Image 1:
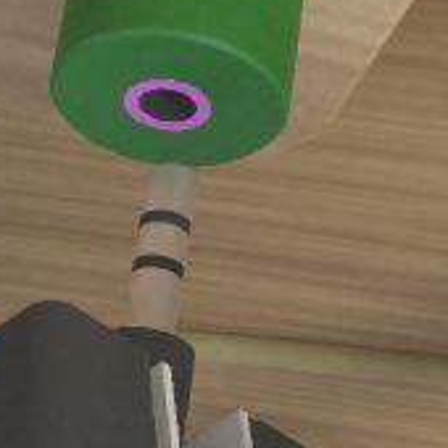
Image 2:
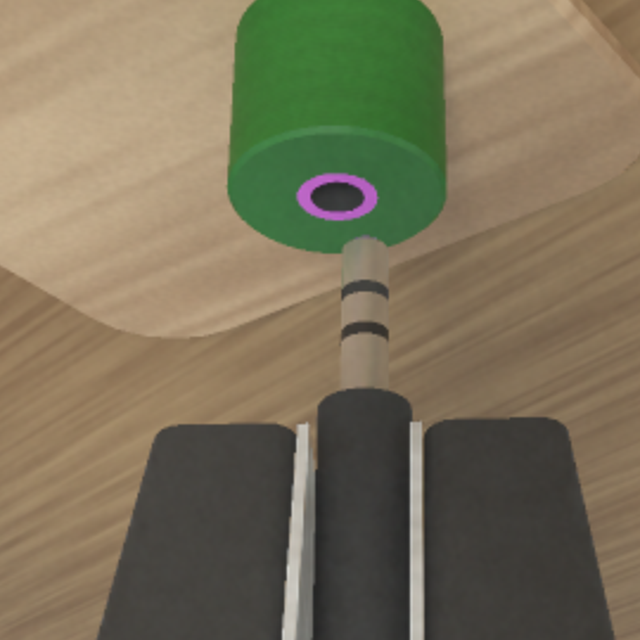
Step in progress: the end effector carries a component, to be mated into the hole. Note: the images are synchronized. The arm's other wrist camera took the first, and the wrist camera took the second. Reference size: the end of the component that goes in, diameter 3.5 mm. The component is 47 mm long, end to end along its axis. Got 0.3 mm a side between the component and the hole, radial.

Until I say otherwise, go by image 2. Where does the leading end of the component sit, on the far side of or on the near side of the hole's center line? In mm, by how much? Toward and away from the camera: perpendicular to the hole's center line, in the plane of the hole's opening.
far side, 0.4 mm
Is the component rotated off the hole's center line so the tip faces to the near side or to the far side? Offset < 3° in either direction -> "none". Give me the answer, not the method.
none
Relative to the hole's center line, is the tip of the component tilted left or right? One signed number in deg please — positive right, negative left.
0
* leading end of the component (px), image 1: (173, 171)
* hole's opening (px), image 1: (167, 105)
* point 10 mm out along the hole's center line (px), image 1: (147, 228)
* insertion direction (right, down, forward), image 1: [0.18, -0.89, 0.41]
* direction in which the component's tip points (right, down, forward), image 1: [0.18, -0.89, 0.41]
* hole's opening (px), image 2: (337, 197)
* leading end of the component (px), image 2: (365, 245)
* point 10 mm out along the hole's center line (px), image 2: (335, 309)
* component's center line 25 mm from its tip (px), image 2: (363, 554)
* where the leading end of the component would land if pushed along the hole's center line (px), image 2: (365, 200)
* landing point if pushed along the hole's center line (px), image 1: (181, 122)
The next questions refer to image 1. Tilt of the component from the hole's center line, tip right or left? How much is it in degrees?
0°
